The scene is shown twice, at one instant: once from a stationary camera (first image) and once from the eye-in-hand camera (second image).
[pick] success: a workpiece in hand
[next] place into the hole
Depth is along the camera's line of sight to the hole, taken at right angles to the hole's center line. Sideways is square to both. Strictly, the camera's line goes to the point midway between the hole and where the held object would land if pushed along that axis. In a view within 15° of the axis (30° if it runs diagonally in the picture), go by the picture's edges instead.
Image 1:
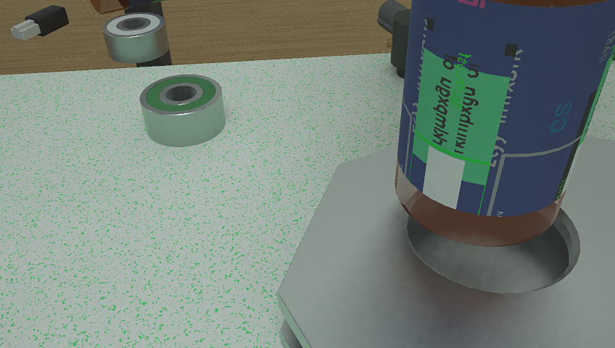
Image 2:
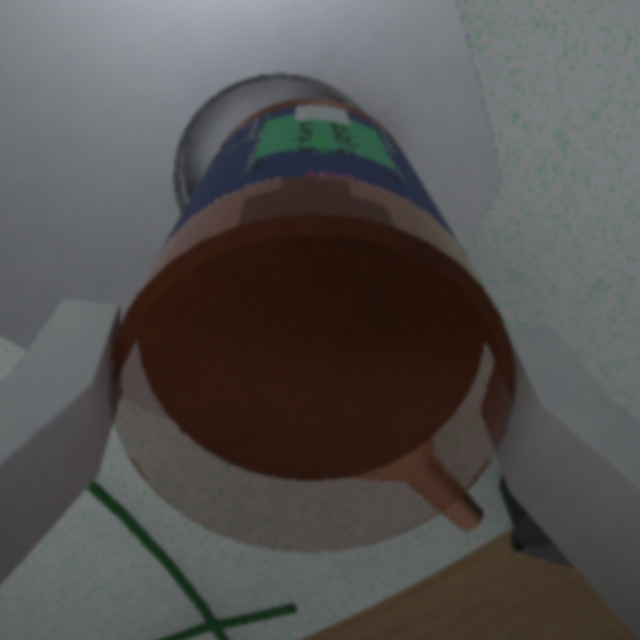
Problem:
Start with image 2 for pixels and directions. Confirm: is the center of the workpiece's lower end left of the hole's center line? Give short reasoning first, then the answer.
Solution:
Leading end at (309, 200), hole at (280, 180)
Gap along the axis ≈ 11.8 mm
Pushed straight in, it lands at (308, 187)
Its miss has a component of 28.2 px right
Scale that way ≈ 3.42 px/mm
Offset = 28.2 / 3.42 = 8.2 mm
Final answer: no
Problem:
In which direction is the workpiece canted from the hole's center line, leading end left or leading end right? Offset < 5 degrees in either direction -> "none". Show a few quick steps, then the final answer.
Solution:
Leading end at (309, 200)
50 mm back along its center line: (310, 267)
If it were straight, that would be at (316, 277)
The difference has a component of 5.6 px left
At about 4.78 px/mm, that's 5.6 / 4.78 = 1.2 mm
Its back end leans asin(1.2 / 50) = 1° that way, so its leading end points right
Final answer: none
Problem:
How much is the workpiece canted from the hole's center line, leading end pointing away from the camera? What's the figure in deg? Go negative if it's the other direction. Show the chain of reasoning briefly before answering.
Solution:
If it were straight, the workpiece would be seen about 19° from end-on
It's seen about 17° from end-on
Its back end leans 19 - 17 = 2° closer to the camera, so its leading end points farther from the camera
Final answer: 2
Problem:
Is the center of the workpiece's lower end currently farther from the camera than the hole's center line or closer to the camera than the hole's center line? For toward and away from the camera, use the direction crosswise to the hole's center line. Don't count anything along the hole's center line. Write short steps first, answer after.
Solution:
Image 2: leading end at (309, 200), hole at (280, 180)
Image 1: leading end at (474, 191), hole at (488, 227)
Let g be the gap along the axis, d the offset away from image 2's camera, and s the offset to the right in image 2
s ≈ 8.2 mm
In image 2 it looks 5.3 mm out along the axis: 0.3 g + 0.95 d - 0.06 s = 5.3
In image 1 it looks 11.6 mm out along the axis: 0.75 g + 0.64 d + 0.14 s = 11.6
Solving: g = 12.0 mm, d = 2.3 mm
Final answer: farther
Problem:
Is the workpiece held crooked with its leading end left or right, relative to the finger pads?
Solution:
right
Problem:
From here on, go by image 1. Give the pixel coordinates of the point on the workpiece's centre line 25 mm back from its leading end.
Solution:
(486, 136)
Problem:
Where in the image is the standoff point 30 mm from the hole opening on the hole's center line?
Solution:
(503, 161)
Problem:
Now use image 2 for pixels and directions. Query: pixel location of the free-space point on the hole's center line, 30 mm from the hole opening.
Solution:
(279, 216)
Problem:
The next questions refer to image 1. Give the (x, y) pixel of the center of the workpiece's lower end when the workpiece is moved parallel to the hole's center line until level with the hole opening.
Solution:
(469, 215)
